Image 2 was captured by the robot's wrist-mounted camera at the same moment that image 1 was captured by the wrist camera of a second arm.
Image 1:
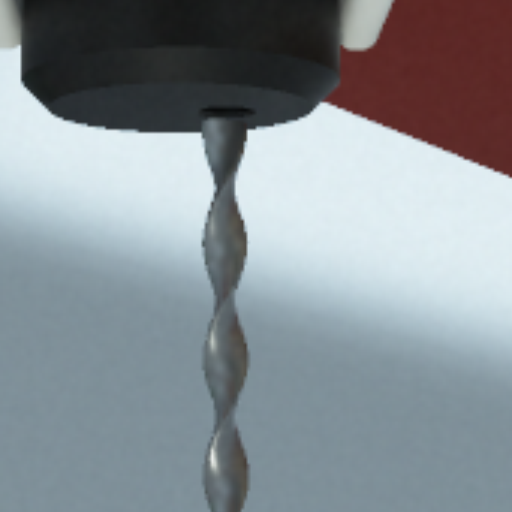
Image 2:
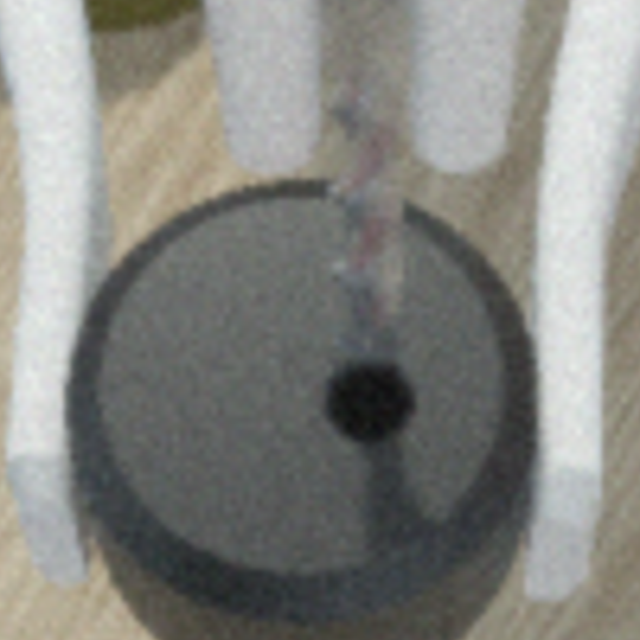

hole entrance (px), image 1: [225, 112]
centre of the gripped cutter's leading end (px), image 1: [224, 121]
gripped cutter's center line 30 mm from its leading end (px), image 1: [225, 492]
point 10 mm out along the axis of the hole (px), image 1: [226, 230]
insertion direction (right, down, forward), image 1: [0.00, -0.99, 0.12]
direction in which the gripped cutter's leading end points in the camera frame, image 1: [0.00, -0.99, 0.12]
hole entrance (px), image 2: [369, 399]
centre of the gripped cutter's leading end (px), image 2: [367, 346]
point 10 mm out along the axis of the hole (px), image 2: [368, 328]
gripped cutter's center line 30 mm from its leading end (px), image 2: [365, 90]
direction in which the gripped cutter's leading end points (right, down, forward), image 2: [0.04, 0.31, 0.95]
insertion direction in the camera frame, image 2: [0.04, 0.31, 0.95]
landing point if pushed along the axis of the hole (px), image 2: [367, 354]
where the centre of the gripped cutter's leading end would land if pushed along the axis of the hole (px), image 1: [224, 106]
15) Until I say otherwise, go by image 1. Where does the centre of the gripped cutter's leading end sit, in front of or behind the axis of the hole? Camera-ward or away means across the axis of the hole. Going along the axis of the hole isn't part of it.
in front
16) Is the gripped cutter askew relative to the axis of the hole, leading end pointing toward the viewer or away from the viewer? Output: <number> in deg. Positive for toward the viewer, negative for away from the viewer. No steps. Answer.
0
